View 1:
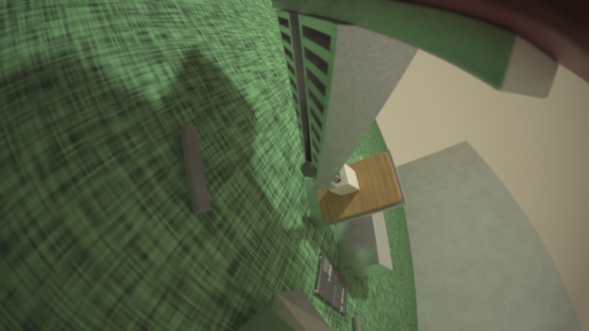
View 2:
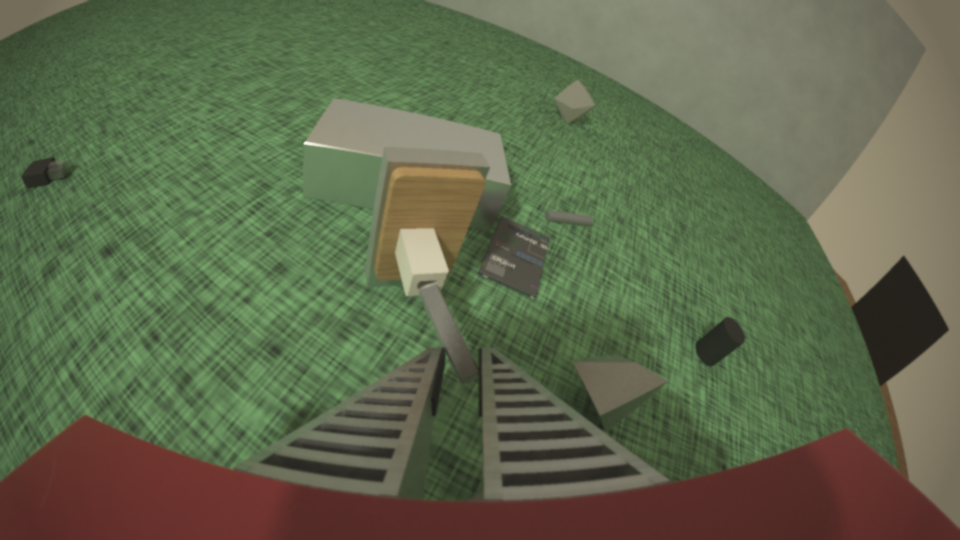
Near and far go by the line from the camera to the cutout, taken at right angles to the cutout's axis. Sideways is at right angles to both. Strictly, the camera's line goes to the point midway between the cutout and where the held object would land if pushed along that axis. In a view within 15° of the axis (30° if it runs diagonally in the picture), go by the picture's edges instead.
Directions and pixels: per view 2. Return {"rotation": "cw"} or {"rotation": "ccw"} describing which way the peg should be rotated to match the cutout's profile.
{"rotation": "cw"}
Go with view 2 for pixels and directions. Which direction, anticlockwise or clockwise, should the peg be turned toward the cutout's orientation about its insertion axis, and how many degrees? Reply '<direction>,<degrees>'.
clockwise,20
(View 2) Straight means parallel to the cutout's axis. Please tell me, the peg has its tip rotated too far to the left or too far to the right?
Too far to the left.
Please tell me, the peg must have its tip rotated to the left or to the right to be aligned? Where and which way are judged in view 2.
To the right.
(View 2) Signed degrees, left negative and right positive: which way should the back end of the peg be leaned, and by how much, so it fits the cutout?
-7°
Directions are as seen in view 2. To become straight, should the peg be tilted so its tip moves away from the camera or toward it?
It should be tilted so its tip moves away from the camera.
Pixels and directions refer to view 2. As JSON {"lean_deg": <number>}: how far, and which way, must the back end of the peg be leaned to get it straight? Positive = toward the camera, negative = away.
{"lean_deg": 3}
